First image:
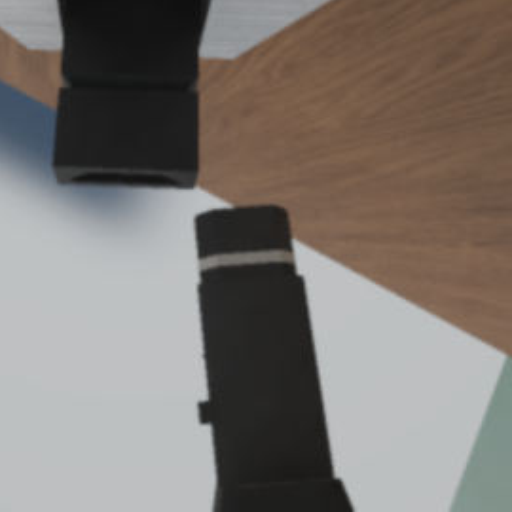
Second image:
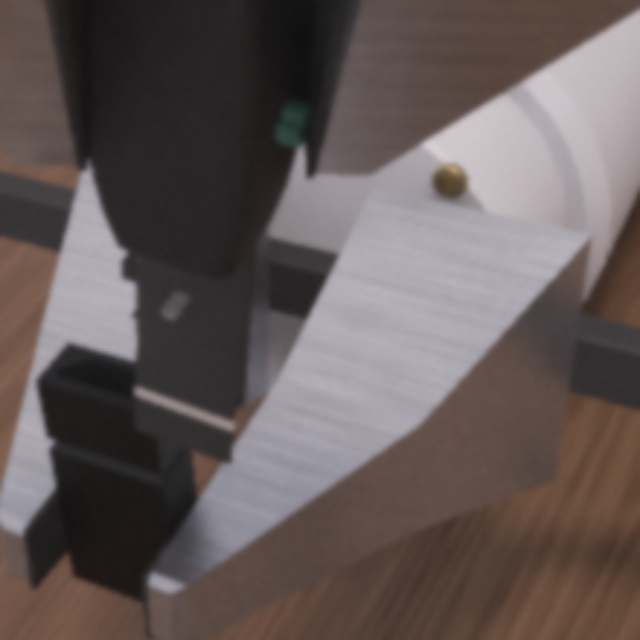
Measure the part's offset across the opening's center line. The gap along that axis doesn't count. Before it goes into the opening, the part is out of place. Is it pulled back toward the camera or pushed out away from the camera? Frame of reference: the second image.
Pulled back
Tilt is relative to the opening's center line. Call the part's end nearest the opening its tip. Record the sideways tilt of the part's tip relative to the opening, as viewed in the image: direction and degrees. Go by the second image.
Left, 5°
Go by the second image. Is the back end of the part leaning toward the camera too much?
Yes
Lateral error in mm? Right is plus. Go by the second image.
7.1 mm
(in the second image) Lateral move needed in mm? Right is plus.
-7.1 mm
